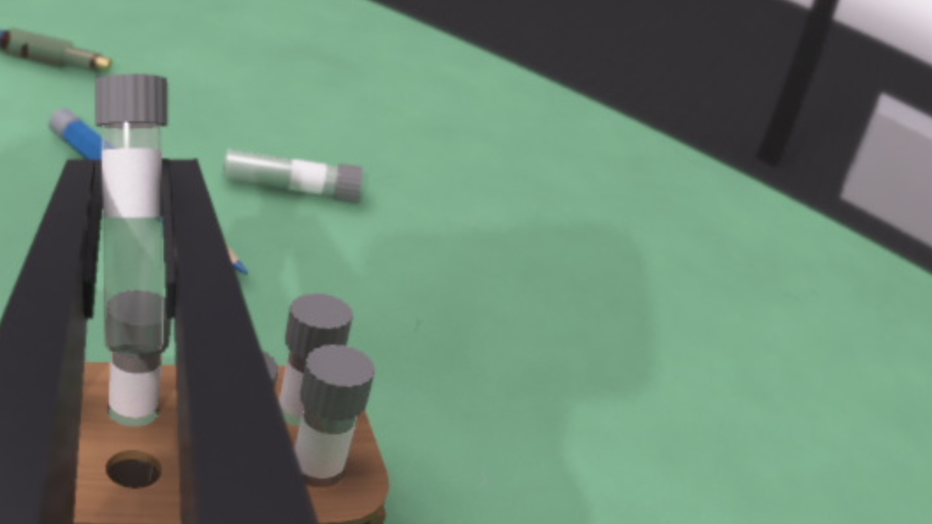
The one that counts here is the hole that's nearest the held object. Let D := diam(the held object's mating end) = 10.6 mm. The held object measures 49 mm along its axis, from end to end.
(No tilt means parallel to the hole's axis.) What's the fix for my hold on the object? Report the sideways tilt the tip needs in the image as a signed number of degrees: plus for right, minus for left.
-4.3°

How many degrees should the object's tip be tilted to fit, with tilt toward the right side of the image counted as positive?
-4.3°

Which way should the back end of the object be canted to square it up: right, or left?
It should be canted right.

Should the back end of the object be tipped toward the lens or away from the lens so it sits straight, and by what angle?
Toward the lens, 27.1°

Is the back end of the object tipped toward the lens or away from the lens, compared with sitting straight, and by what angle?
Away from the lens, 27.1°

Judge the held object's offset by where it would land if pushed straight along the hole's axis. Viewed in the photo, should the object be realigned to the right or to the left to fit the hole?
Right

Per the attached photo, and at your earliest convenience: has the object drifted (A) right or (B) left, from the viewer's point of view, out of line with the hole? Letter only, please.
B
